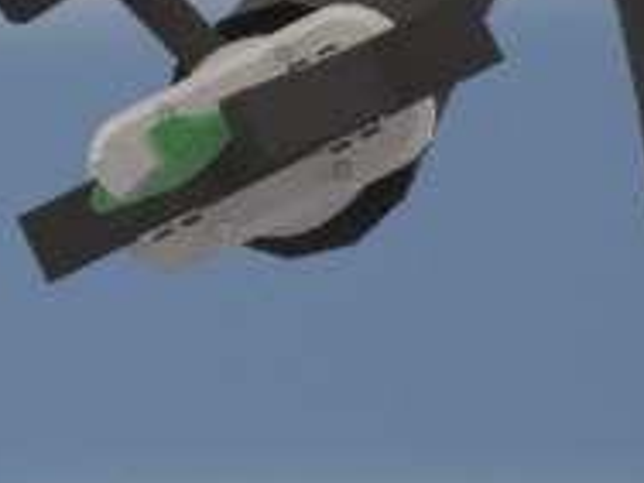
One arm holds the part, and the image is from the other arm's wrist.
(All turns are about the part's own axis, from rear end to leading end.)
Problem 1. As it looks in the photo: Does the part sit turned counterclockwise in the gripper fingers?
Yes
